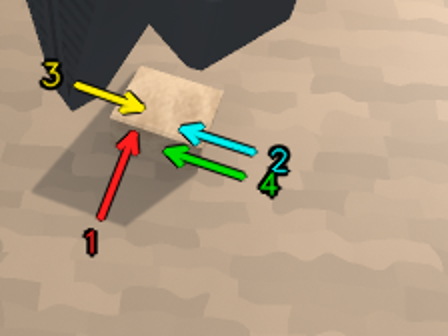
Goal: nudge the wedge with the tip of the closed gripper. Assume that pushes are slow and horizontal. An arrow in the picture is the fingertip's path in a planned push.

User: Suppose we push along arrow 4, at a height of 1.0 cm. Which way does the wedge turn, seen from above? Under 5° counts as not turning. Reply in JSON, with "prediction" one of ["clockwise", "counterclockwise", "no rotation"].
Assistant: {"prediction": "clockwise"}
